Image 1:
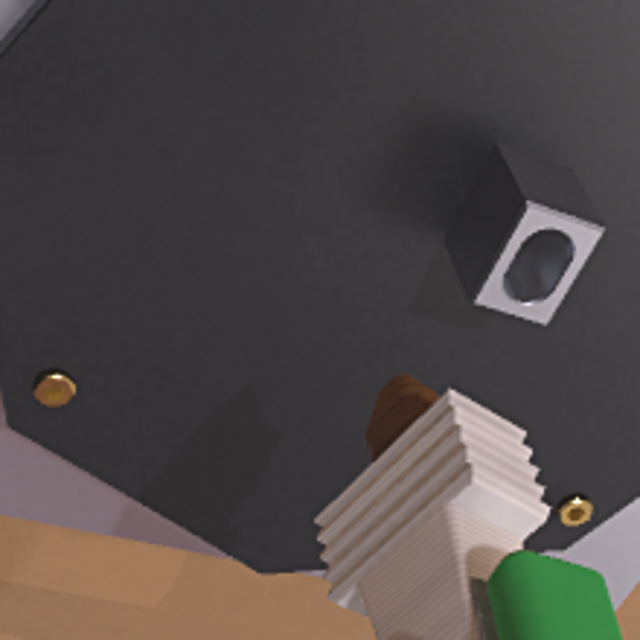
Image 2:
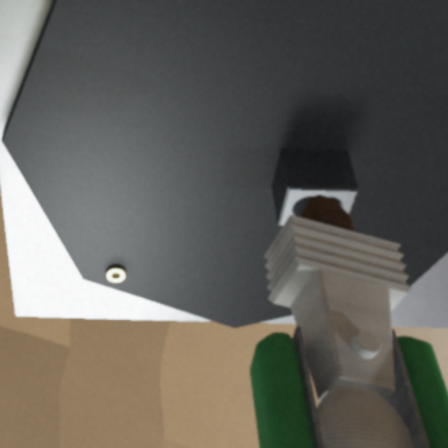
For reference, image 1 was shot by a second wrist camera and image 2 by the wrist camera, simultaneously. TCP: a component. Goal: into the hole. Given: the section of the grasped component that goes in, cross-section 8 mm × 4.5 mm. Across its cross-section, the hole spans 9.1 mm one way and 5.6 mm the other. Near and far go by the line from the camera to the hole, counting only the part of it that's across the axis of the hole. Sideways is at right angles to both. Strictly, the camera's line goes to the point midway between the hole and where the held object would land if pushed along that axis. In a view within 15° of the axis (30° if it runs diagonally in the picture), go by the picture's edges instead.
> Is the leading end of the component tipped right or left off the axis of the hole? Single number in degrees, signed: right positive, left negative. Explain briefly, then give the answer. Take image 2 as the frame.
Leading end at (323, 201)
30 mm back along its center line: (348, 352)
If it were straight, that would be at (357, 353)
The difference has a component of 8.7 px left
At about 8.05 px/mm, that's 8.7 / 8.05 = 1.1 mm
Its rear end leans asin(1.1 / 30) = 2° that way, so its leading end points right
Final answer: +2
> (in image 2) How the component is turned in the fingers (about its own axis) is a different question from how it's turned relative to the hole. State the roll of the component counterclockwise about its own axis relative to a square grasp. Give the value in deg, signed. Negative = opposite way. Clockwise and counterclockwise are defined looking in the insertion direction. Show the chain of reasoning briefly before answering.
Across its leading end, its midline runs from (311, 198) to (334, 204)
Square in the fingers, that would run from (310, 200) to (335, 202)
So it's rolled about 15° clockwise
Final answer: -15
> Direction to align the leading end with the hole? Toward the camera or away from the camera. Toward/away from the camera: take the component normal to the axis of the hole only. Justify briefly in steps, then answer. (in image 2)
Image 2: leading end at (323, 201), hole at (317, 209)
Image 1: leading end at (395, 388), hole at (538, 267)
Let g be the gap along the axis, d the offset away from image 2's camera, and s the offset to the right in image 2
s ≈ 1.1 mm
In image 2 it looks -0.9 mm out along the axis: 0.68 g + 0.74 d = -0.9
In image 1 it looks -15.8 mm across the axis (right is positive): 0.9 d + 0.45 s = -15.8
Solving: g = 18.4 mm, d = -18.1 mm
Final answer: away
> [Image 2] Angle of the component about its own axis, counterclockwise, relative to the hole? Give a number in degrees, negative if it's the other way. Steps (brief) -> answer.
Across its leading end, its midline runs from (311, 198) to (334, 204)
Matched to the hole, that would run from (310, 200) to (335, 202)
So it's rolled about 15° clockwise
Final answer: -15
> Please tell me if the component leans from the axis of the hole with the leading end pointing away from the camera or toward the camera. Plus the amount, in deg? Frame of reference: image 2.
1° away
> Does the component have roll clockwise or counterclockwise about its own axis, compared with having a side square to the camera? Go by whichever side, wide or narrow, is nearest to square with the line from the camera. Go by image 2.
clockwise
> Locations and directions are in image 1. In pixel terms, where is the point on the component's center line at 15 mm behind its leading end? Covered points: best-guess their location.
(427, 513)
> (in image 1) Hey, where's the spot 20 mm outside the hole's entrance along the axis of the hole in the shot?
(597, 396)
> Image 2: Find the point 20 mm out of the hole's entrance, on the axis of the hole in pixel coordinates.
(334, 286)
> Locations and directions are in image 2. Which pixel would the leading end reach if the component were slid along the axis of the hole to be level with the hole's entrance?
(306, 129)
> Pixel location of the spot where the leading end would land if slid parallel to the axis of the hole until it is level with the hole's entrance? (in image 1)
(358, 268)
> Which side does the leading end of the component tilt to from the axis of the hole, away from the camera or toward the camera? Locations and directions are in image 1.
toward
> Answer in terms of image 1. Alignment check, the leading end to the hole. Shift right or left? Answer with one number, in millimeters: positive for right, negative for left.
+16.6
